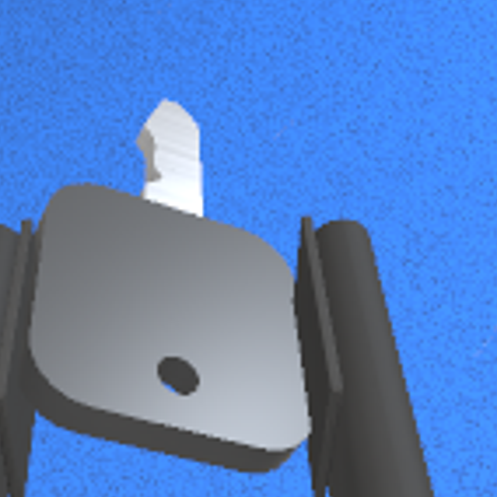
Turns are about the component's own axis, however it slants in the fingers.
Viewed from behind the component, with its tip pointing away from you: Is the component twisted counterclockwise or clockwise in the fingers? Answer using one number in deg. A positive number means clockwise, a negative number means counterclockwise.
24
